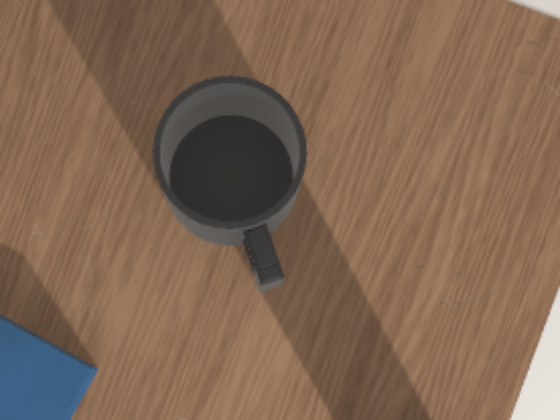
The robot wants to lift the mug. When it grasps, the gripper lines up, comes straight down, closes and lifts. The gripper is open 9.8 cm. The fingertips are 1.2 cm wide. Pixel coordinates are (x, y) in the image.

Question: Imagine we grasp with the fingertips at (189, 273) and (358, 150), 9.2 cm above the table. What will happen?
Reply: The fingers miss it, and close on air.
